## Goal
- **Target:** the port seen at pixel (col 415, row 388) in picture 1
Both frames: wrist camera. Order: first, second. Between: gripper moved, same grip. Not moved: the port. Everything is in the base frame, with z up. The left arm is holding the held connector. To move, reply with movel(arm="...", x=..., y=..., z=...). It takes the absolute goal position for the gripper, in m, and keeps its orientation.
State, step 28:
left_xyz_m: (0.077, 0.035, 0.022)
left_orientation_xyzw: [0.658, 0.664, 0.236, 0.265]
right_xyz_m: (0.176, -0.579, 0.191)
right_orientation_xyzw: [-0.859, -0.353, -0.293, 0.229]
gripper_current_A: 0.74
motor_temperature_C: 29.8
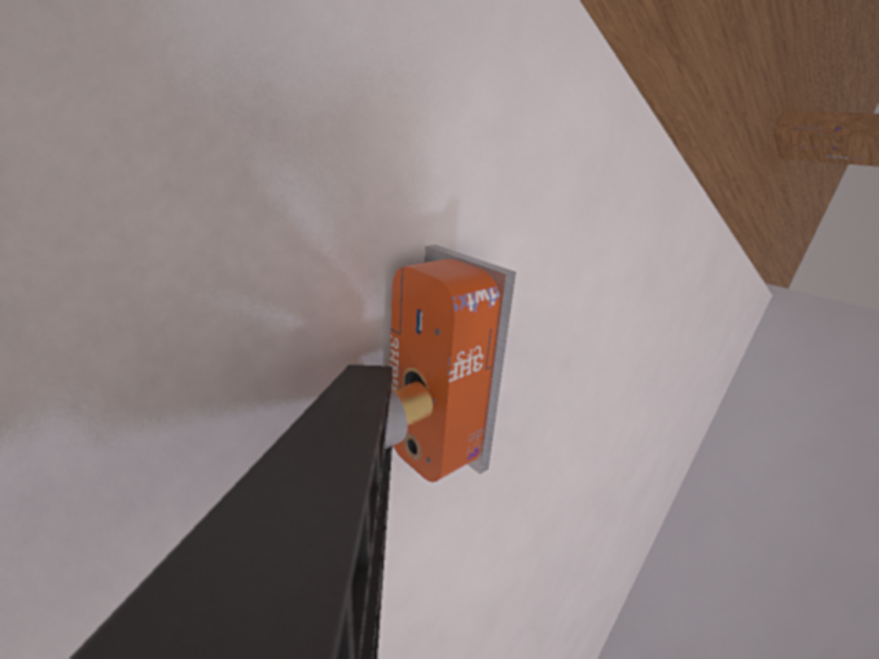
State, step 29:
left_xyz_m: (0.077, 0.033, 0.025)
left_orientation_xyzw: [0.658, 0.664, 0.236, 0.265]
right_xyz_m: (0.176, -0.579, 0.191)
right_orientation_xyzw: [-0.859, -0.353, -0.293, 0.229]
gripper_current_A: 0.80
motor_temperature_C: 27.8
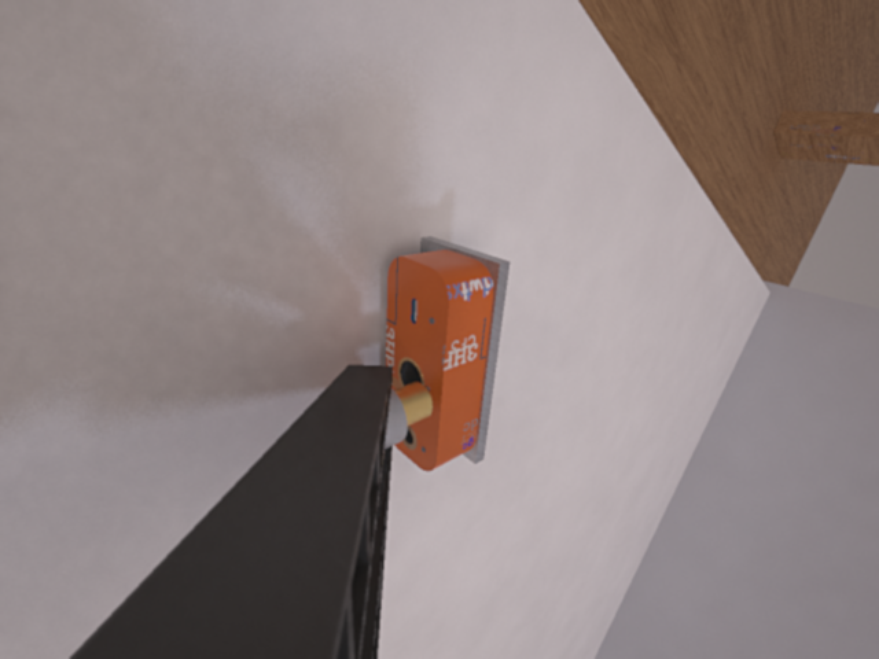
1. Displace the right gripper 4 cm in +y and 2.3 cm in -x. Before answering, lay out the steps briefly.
Now at (0.176, -0.579, 0.191)
Move by (-0.023, 0.040, 0.000)
x: 0.176 - 0.023 = 0.153
y: -0.579 + 0.040 = -0.539
z: 0.191 + 0.000 = 0.191
Answer: movel(arm="right", x=0.153, y=-0.539, z=0.191)
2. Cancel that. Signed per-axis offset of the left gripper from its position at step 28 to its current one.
(0.000, -0.002, 0.003)
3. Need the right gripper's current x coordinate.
0.176 m
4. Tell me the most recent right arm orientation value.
[-0.859, -0.353, -0.293, 0.229]
